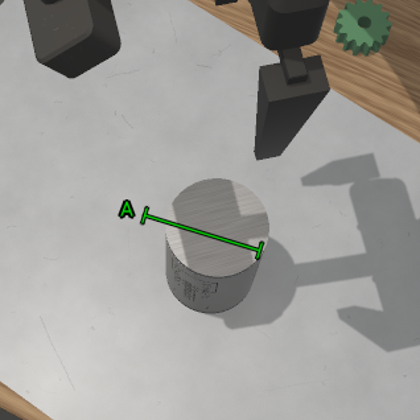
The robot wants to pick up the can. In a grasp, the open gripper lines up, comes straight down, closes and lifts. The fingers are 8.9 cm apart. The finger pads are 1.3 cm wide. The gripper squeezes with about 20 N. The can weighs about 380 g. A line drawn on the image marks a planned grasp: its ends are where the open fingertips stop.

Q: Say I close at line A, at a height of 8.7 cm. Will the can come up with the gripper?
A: No.
